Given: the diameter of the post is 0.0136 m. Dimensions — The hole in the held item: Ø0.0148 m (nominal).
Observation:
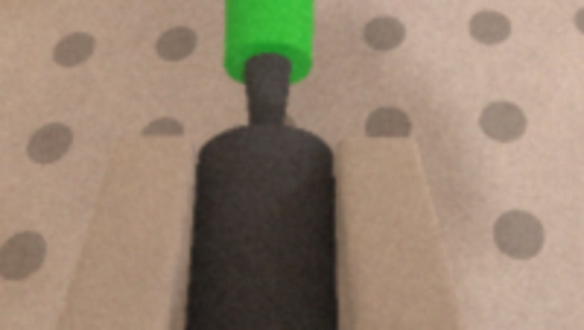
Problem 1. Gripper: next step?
It's lined up and straight, so push it straight on.
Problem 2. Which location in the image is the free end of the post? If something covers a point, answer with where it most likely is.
(265, 144)
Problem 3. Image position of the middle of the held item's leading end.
(265, 158)
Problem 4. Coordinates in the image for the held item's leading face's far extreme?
(265, 191)
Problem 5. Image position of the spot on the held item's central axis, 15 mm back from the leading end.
(262, 285)
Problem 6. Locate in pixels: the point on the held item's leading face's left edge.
(196, 158)
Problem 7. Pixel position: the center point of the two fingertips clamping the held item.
(264, 226)
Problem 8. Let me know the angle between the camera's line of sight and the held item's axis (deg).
63 degrees
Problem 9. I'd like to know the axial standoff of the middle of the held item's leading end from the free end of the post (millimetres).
2.0 mm
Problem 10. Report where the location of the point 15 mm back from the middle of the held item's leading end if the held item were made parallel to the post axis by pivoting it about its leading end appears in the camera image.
(262, 286)
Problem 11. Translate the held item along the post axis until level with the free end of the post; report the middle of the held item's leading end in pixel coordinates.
(266, 142)
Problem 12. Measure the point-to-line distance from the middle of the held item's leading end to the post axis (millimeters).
0.4 mm
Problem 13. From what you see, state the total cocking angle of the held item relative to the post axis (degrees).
1 degree
